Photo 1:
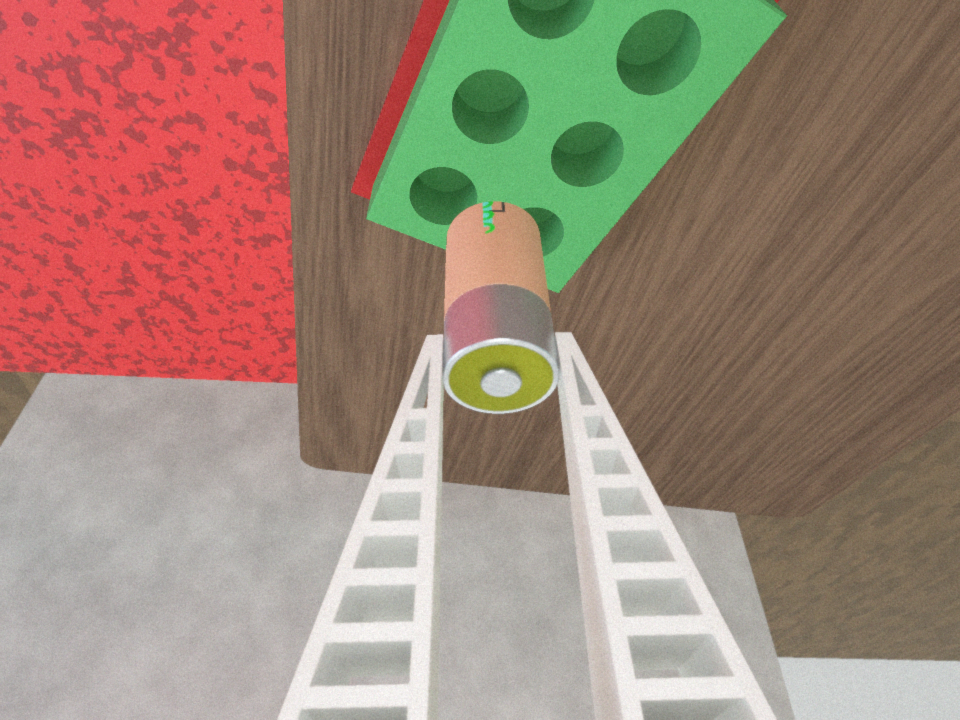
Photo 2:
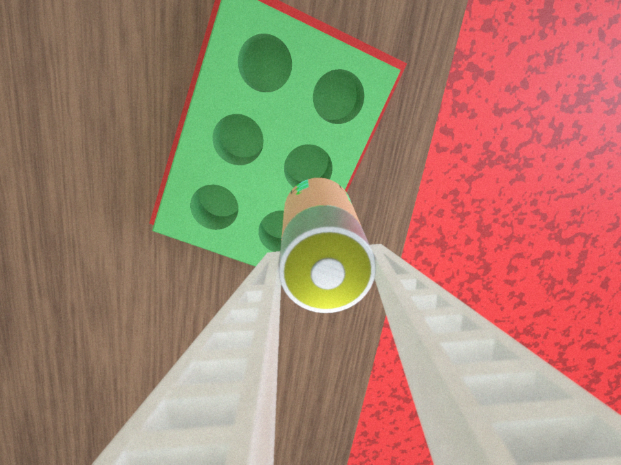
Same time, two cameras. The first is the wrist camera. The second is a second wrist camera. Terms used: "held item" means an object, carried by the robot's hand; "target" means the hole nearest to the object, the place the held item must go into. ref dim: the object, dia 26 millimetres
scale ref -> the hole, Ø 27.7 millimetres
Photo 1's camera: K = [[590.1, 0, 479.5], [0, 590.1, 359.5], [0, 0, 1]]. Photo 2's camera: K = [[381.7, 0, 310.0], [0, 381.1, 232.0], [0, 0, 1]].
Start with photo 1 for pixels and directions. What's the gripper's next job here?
It's lined up and straight, so slide it straight in.
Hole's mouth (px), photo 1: (490, 108)
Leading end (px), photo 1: (493, 240)
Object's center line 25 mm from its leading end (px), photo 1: (496, 302)
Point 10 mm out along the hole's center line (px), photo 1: (490, 122)
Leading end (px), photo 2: (317, 210)
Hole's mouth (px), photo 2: (308, 168)
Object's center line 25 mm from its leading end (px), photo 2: (321, 235)
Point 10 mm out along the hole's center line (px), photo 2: (309, 172)
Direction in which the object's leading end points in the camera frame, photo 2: [-0.03, -0.39, 0.92]
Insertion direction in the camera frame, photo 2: [-0.06, -0.37, 0.93]
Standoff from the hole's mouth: 75 mm
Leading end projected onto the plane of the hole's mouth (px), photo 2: (307, 169)
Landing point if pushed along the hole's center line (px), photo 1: (490, 108)

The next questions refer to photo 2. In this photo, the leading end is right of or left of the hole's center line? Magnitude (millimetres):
0 mm
